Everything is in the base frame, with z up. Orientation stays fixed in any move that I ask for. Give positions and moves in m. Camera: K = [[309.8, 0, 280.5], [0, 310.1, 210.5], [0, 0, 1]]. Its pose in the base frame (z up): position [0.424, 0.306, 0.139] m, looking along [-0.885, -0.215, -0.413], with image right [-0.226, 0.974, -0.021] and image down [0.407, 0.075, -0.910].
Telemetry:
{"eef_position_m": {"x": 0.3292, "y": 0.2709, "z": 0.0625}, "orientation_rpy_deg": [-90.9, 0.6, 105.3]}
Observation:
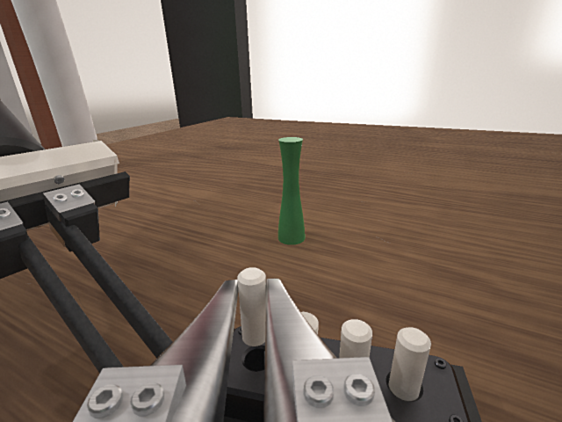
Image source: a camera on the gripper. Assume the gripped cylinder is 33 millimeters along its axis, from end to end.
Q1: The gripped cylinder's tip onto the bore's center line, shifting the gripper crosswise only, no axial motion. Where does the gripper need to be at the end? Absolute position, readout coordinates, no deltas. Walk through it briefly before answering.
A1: Now at {"x": 0.3292, "y": 0.2709, "z": 0.0625}
Move by {"x": 0.0049, "y": 0.0022, "z": 0.0000}
x: 0.3292 + 0.0049 = 0.3341
y: 0.2709 + 0.0022 = 0.2731
z: 0.0625 + 0.0000 = 0.0625
=> {"x": 0.3341, "y": 0.2731, "z": 0.0625}
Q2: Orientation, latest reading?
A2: [-90.9, 0.6, 105.3]
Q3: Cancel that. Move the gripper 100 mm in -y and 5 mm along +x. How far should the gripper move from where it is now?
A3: {"x": 0.0050, "y": -0.1000, "z": 0.0000}
